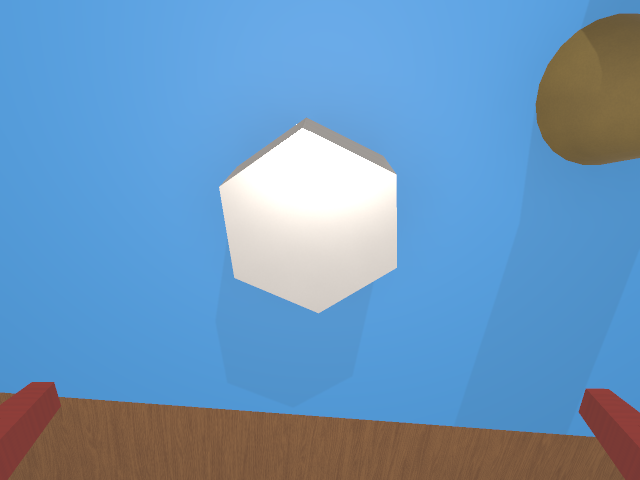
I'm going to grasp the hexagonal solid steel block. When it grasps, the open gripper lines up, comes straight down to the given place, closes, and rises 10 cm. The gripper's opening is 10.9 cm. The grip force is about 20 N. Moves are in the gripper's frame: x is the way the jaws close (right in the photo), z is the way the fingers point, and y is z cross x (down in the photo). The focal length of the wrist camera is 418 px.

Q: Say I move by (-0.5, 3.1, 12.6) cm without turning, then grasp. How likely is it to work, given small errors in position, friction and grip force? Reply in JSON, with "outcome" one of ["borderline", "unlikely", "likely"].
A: {"outcome": "unlikely"}

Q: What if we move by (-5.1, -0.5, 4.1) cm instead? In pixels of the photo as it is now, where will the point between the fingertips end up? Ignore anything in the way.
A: (147, 279)

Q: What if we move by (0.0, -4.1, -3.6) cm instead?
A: (320, 336)
